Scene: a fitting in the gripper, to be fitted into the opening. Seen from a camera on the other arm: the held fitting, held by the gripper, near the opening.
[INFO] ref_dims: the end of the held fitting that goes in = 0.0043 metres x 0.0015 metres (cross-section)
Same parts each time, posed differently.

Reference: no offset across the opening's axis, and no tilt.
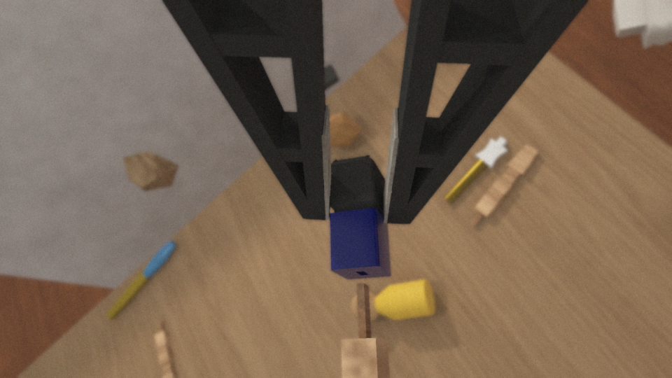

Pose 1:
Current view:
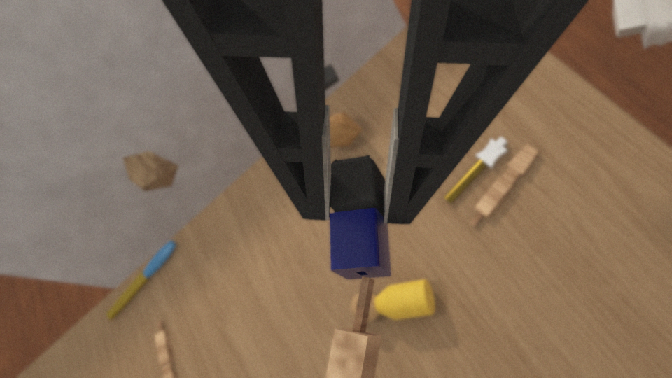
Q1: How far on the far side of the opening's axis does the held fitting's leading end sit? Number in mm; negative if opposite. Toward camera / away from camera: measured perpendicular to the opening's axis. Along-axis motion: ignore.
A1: -0.8

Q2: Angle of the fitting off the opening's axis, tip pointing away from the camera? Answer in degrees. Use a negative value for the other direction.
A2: -7.6

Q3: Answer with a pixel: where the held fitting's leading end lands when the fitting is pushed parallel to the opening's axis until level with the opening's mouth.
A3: (368, 272)

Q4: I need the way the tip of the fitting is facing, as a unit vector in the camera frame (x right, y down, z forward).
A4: [0.19, -0.96, 0.20]

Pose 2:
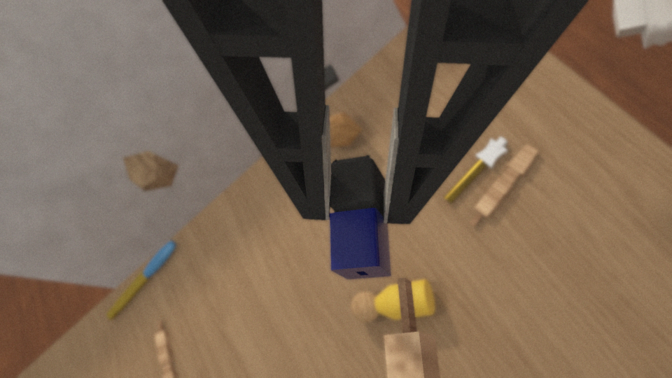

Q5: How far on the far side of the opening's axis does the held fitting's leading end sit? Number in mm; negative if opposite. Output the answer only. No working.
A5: -1.7

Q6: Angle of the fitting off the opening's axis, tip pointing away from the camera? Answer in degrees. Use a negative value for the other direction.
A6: 3.2

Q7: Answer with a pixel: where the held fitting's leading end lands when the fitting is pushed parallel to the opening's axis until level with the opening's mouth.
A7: (403, 270)

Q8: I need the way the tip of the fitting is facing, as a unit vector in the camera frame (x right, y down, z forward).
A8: [-0.05, -0.91, 0.40]

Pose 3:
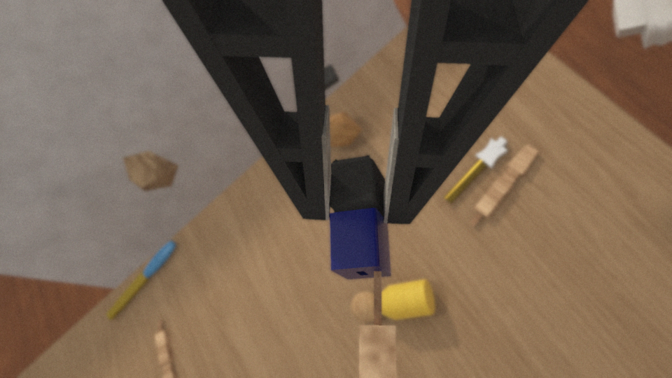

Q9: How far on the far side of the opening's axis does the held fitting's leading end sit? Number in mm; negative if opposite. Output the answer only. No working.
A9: -0.6

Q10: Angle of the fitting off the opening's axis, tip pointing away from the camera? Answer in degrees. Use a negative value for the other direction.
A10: 1.4

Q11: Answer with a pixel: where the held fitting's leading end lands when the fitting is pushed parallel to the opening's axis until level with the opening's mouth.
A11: (377, 272)

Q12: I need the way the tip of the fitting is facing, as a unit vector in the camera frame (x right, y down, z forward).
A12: [0.03, -0.93, 0.37]

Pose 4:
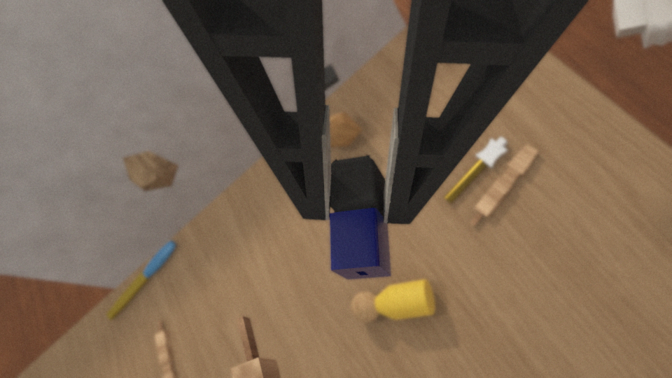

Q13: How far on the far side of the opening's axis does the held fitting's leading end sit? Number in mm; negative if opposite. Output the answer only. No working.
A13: 19.6

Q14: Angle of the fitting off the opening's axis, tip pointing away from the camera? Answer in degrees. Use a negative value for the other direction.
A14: 7.8

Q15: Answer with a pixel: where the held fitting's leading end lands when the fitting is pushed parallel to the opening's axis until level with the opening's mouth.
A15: (244, 289)

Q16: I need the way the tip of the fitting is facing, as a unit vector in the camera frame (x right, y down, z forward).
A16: [-0.32, -0.85, 0.43]

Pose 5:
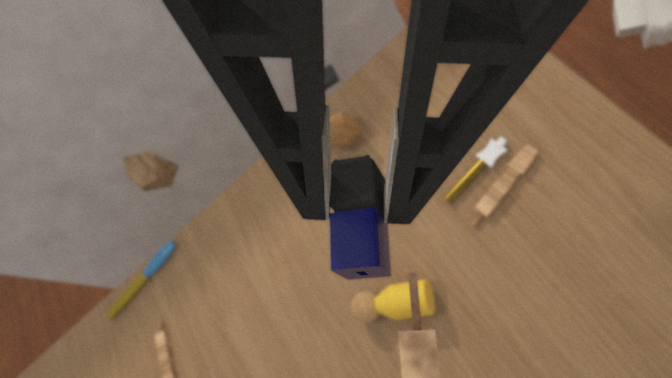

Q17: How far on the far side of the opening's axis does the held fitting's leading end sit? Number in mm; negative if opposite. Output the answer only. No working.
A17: -1.9

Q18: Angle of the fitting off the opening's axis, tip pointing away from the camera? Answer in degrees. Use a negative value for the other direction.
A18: -3.5

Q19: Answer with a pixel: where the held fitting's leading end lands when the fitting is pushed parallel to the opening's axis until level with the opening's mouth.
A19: (412, 269)

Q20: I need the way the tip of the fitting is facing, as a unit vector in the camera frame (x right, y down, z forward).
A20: [-0.04, -0.96, 0.29]

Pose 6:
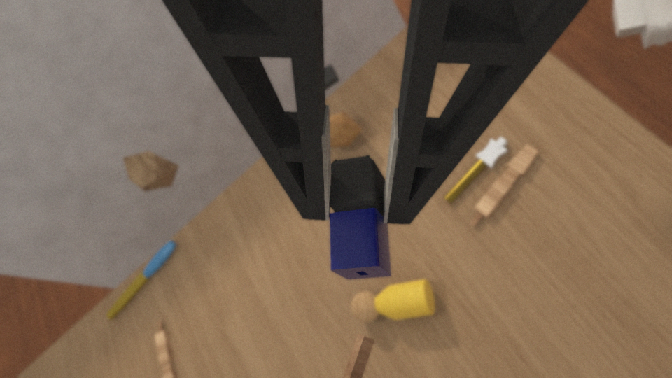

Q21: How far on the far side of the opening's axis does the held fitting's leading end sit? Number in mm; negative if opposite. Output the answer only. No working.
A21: 1.2

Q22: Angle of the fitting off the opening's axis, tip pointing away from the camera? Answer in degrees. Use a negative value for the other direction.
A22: -2.0

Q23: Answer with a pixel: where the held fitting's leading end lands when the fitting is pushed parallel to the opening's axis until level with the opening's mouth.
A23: (363, 274)

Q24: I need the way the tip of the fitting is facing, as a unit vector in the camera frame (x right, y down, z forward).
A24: [0.35, -0.89, 0.27]

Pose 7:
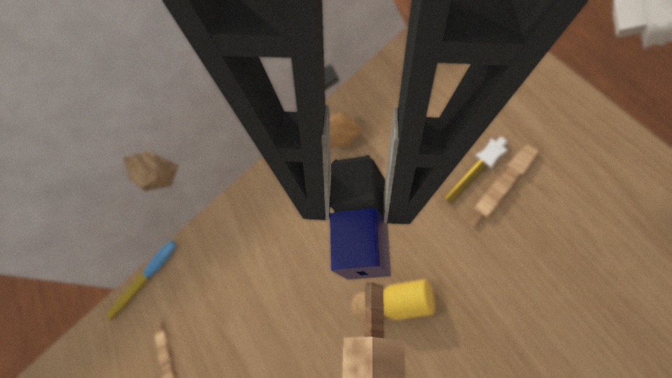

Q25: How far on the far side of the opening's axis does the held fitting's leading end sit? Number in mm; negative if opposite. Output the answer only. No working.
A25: -1.0

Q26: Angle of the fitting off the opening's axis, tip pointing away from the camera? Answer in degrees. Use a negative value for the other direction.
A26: 1.9

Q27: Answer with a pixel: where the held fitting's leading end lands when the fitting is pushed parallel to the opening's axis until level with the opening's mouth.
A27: (373, 272)

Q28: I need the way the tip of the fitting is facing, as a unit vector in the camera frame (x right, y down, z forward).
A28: [0.03, -0.93, 0.38]
